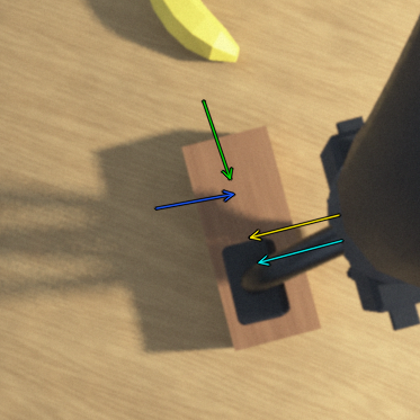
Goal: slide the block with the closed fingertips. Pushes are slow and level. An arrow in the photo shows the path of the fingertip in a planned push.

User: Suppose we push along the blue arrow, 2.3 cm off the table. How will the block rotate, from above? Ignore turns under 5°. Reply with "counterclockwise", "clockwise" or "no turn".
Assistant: clockwise
